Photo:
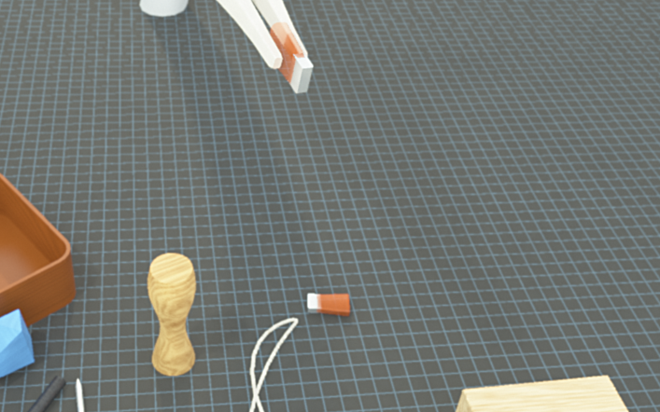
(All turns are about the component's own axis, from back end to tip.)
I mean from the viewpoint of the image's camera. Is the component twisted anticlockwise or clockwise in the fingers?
Anticlockwise

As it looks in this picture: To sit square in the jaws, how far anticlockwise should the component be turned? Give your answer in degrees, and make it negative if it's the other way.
-4
